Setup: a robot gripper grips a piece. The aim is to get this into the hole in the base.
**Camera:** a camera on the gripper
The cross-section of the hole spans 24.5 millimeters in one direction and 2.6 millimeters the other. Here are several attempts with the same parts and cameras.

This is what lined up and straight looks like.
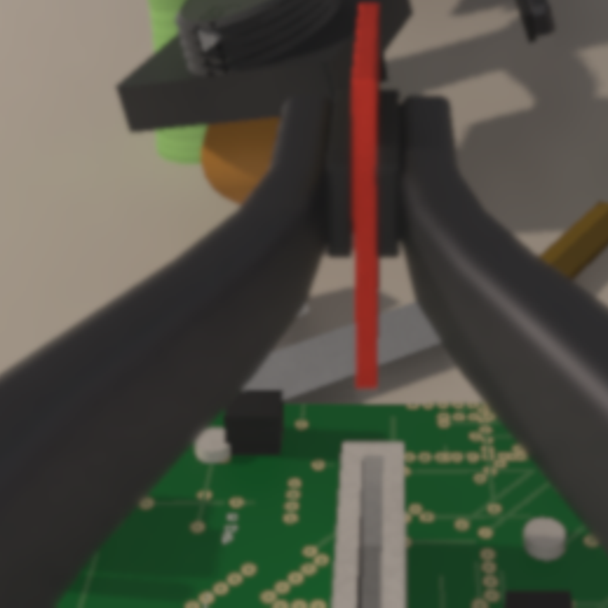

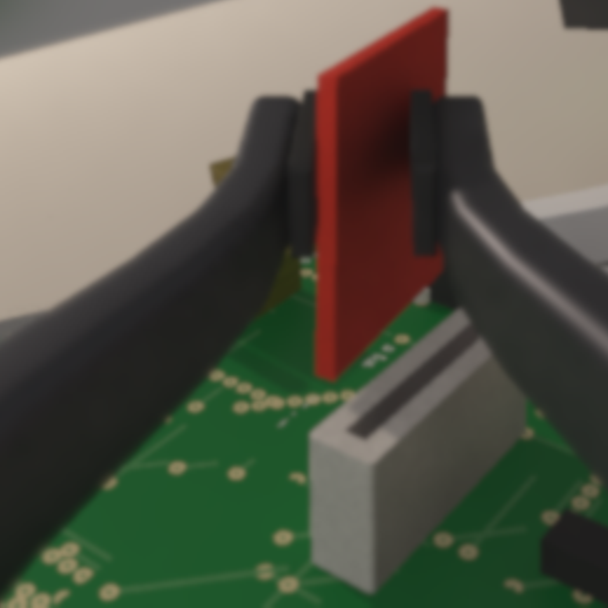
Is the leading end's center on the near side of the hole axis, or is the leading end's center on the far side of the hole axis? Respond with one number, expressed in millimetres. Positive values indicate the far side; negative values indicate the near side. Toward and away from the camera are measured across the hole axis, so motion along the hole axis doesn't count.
+7.0
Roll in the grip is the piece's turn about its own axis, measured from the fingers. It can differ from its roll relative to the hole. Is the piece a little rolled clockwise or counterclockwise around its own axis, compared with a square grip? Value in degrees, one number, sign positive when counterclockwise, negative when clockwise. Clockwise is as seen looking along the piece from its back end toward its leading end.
-28
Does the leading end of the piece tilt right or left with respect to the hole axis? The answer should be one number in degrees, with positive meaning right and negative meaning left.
-1

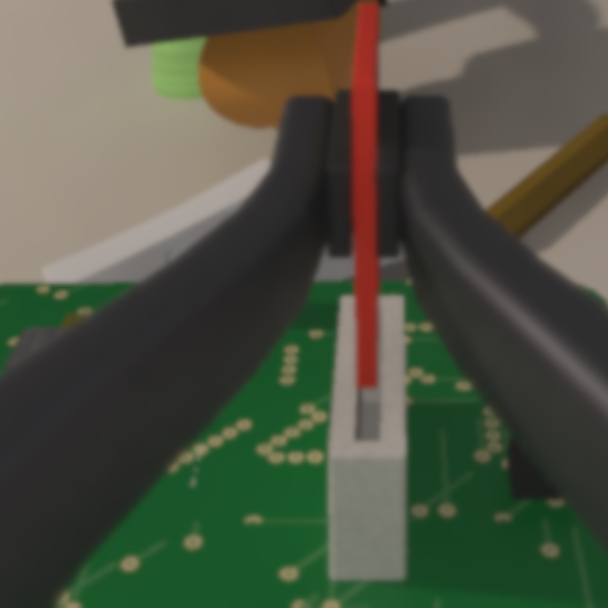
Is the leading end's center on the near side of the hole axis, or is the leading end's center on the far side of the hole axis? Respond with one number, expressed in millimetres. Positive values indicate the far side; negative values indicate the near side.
0.0
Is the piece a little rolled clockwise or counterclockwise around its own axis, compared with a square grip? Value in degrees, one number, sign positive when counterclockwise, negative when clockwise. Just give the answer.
0
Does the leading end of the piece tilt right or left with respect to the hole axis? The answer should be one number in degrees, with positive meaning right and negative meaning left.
0

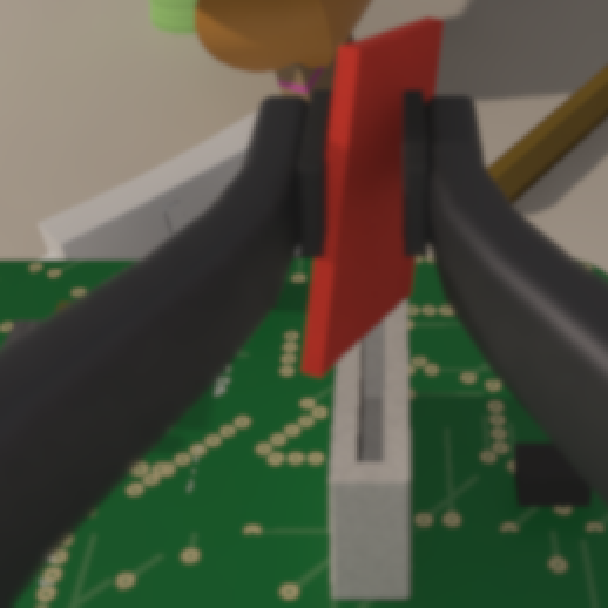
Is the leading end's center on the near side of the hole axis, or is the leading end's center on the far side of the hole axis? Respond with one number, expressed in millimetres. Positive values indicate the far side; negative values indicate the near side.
+2.1
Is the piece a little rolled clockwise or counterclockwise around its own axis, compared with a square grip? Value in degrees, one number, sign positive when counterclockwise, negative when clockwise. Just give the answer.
-22
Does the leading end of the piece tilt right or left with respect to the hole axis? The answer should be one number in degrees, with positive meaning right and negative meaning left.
-7

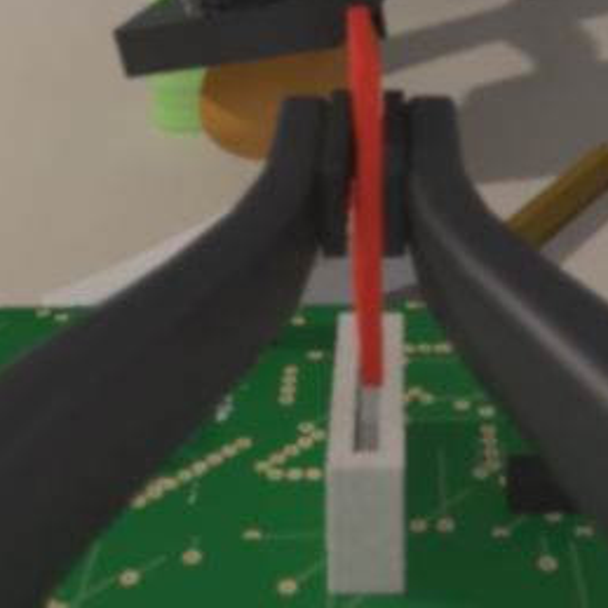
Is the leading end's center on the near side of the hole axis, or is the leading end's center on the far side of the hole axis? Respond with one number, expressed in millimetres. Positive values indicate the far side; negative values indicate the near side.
-2.5
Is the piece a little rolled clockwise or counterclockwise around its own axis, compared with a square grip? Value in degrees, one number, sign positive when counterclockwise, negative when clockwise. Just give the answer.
+4
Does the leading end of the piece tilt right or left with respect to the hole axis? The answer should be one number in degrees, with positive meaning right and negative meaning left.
0

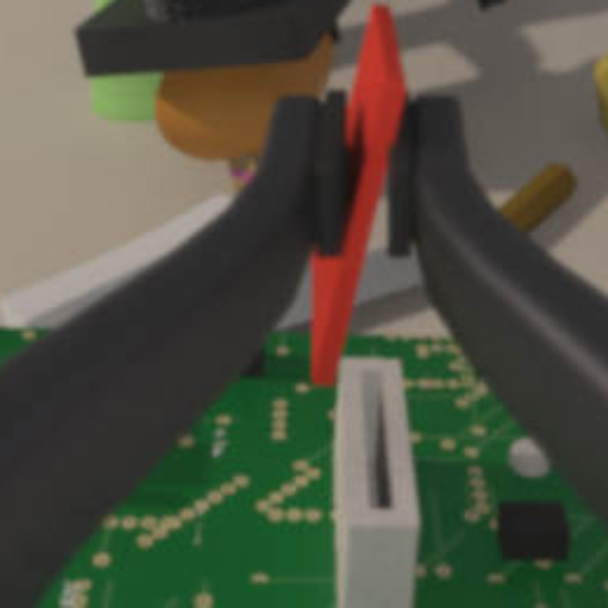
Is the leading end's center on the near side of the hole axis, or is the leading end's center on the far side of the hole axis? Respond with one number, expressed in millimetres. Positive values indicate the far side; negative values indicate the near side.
-4.6
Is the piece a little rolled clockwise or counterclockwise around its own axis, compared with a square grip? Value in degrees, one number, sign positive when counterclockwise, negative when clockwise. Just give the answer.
+4
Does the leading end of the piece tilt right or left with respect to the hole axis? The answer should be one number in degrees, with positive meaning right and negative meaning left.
-9
